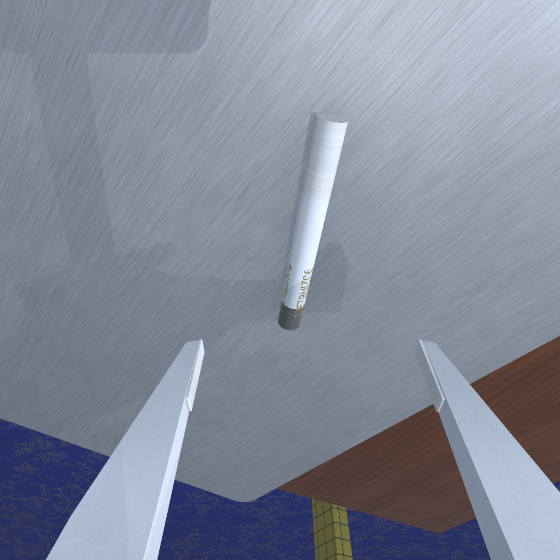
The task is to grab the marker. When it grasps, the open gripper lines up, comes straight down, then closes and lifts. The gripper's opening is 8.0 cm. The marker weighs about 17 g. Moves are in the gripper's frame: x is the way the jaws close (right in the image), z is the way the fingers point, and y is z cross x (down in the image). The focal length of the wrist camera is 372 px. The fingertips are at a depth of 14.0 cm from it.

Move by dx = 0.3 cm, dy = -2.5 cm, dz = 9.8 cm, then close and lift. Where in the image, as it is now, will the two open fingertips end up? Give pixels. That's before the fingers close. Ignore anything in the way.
[232, 179] and [379, 179]

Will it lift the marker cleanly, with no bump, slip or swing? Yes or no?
Yes

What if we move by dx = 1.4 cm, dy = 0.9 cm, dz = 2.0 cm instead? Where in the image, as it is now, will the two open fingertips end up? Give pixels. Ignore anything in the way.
[246, 325] and [431, 325]

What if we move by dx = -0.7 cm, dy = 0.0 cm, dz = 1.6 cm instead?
[194, 315] and [388, 315]

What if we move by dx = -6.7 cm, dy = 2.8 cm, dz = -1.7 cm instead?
[33, 428] and [238, 428]
